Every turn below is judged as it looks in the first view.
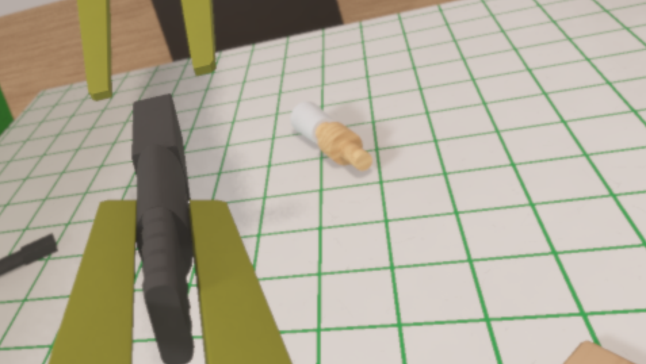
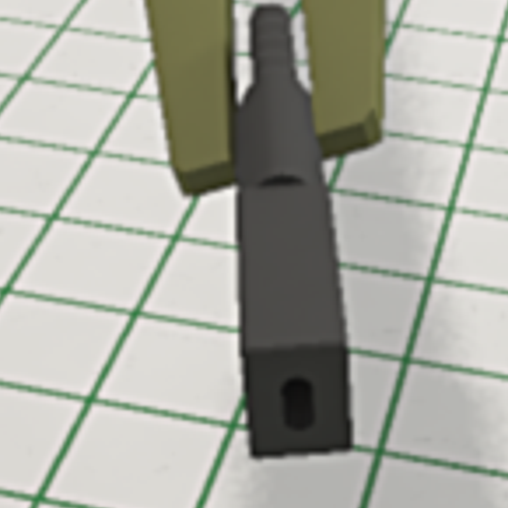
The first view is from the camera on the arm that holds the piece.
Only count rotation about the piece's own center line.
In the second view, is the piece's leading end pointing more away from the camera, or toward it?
Toward
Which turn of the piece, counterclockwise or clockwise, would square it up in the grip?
Clockwise
